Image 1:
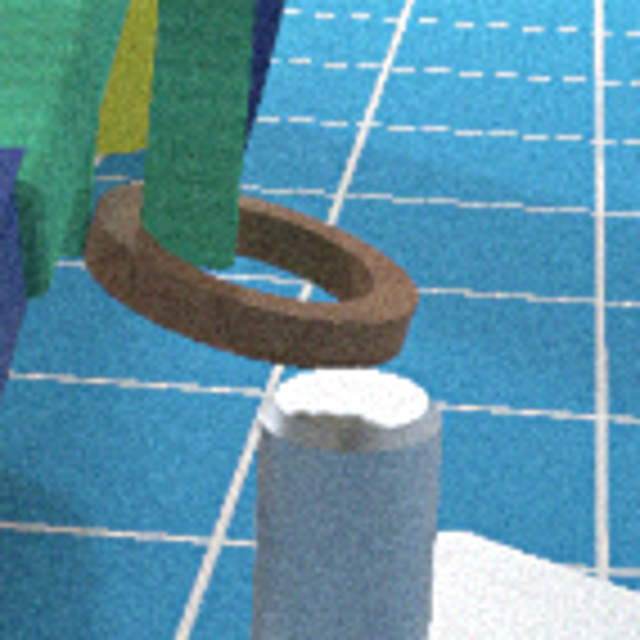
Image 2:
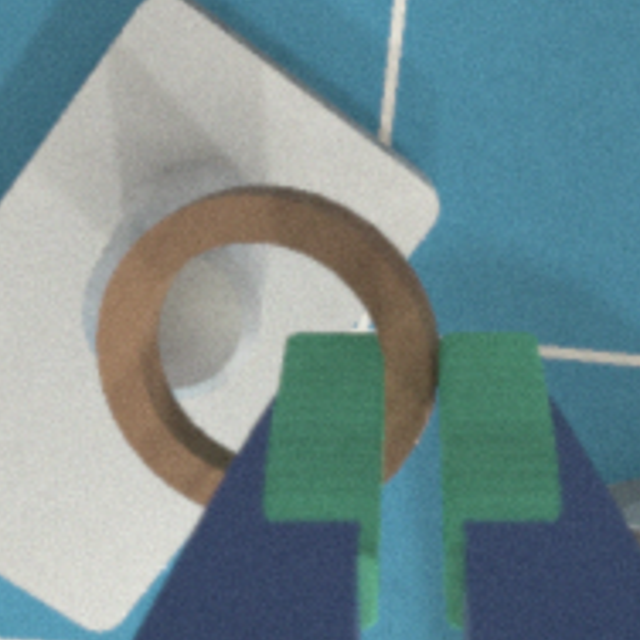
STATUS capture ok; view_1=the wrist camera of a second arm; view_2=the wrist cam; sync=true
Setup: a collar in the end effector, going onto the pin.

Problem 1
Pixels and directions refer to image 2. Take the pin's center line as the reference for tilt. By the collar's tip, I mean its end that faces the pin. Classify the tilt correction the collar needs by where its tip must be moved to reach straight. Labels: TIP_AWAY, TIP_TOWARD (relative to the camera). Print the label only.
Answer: TIP_AWAY

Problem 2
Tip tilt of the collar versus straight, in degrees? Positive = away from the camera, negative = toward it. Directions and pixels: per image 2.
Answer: -4.0°

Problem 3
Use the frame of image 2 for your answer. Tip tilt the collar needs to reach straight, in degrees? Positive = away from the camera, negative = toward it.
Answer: +4.0°

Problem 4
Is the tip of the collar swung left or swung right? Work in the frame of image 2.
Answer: It's swung right.

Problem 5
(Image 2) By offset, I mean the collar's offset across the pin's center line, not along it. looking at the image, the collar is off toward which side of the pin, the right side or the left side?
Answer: the right side
